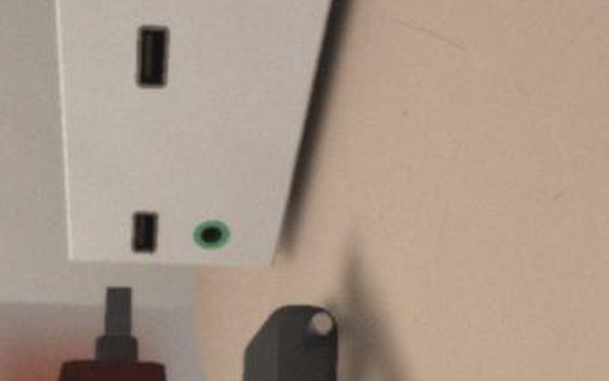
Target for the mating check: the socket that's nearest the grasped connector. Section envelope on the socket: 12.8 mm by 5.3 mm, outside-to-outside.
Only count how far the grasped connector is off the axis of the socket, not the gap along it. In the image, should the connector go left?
No
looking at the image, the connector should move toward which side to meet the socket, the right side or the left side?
the right side
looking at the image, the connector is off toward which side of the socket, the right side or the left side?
the left side
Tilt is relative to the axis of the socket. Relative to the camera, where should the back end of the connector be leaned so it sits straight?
Toward the camera
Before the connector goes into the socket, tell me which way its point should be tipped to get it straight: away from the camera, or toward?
Away
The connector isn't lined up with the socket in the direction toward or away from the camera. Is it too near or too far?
Too far
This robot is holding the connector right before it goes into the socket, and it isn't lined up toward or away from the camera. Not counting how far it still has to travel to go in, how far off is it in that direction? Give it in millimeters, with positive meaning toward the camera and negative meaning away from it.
-3.5 mm
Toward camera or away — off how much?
3.5 mm away from the camera.
